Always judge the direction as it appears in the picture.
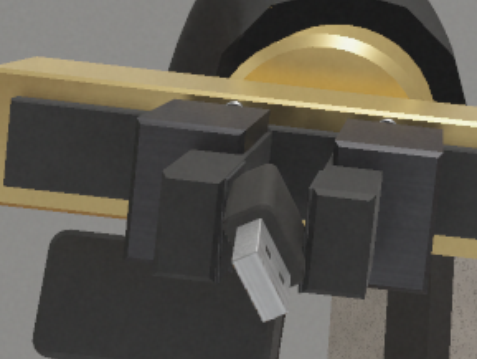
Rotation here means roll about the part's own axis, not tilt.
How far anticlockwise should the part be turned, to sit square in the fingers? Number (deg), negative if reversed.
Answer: -28

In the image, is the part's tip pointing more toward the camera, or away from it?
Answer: toward

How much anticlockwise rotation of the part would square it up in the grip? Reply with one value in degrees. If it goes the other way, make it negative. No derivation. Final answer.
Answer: -28
